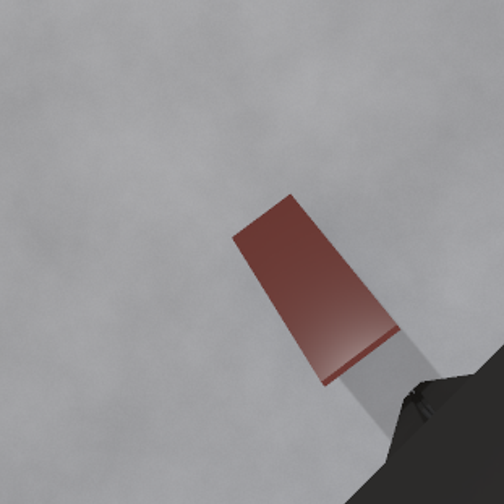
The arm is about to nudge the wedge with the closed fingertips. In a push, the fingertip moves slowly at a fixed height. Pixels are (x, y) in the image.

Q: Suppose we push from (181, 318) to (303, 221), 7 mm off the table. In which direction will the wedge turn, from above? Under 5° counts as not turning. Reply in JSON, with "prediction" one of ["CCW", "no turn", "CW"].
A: {"prediction": "CW"}
